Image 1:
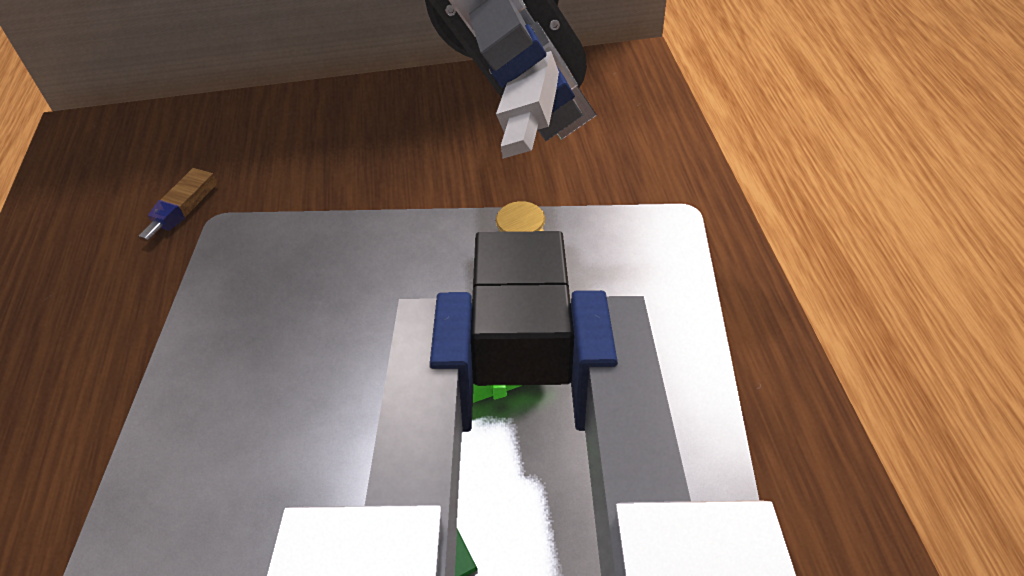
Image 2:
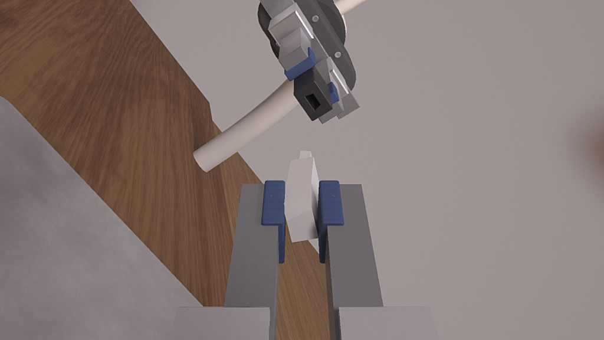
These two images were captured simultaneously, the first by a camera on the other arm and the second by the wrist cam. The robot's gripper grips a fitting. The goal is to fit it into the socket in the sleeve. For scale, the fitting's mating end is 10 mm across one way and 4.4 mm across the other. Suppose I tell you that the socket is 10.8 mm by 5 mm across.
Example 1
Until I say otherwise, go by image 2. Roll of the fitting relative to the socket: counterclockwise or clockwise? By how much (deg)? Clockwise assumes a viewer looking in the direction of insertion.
Clockwise, 21°
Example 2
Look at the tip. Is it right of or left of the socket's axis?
Left
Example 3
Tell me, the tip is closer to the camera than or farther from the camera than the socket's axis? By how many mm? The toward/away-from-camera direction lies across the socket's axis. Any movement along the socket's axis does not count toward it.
Farther, 3.2 mm
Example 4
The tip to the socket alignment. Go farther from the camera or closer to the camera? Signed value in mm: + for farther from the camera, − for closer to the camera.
-3.2
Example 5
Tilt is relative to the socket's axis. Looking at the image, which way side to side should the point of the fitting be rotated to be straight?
Left
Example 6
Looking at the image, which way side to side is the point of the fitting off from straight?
Right
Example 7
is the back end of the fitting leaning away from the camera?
no
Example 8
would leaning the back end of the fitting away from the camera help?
yes
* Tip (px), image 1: [514, 148]
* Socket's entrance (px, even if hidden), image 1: [519, 255]
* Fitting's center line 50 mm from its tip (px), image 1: [533, 80]
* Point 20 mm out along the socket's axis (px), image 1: [517, 210]
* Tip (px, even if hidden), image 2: [307, 159]
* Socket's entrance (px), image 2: [313, 101]
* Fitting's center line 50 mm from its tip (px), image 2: [302, 207]
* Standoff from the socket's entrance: 64.8 mm
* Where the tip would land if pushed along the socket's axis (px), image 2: [305, 107]
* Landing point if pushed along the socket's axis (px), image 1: [517, 275]
